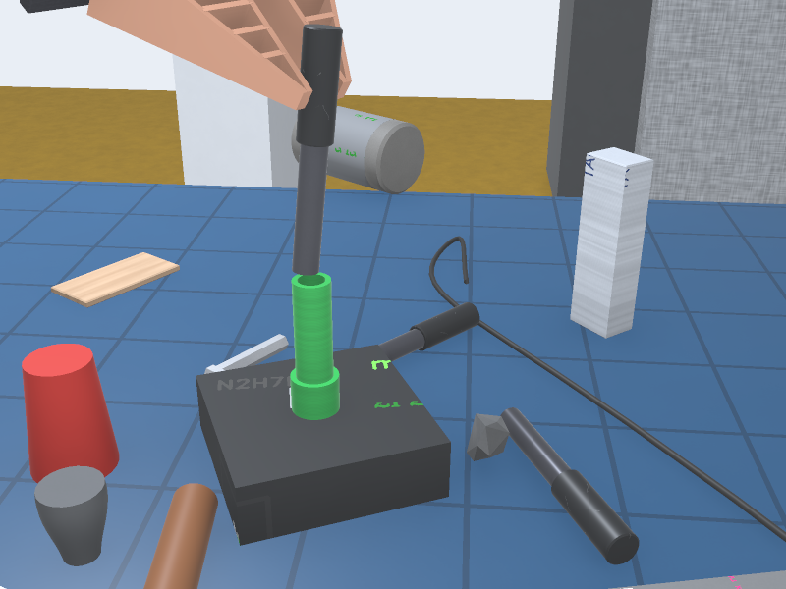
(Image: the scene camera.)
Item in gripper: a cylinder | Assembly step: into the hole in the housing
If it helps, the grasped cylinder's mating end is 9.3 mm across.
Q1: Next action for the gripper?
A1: Tilt the cylinder's upper end 6 deg left and 2 deg toward the camera, pivoting on its lower end. Shift the cylinder 1.9 mm right and 2.1 mm toward the camera. Then slide it straight in.

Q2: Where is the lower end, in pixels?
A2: (305, 270)

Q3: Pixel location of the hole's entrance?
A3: (311, 279)

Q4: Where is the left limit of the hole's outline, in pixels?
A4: (297, 280)

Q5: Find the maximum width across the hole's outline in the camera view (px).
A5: 28 px

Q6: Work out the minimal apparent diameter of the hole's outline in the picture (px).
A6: 12 px

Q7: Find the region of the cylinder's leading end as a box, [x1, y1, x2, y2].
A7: [291, 265, 319, 275]

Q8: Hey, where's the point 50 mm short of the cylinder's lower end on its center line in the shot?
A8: (316, 125)

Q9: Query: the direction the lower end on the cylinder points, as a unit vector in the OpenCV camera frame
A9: [-0.10, 0.92, 0.38]

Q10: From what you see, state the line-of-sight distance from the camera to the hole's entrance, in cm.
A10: 31.3 cm

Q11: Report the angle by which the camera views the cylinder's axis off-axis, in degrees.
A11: 69 deg

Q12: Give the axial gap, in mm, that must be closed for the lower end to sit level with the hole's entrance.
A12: 2.6 mm

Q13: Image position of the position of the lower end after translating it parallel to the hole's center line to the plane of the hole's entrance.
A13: (305, 277)

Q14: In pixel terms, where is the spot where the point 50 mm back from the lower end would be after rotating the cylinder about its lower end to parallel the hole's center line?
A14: (300, 126)

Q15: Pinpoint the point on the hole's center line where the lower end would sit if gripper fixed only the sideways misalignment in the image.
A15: (311, 272)
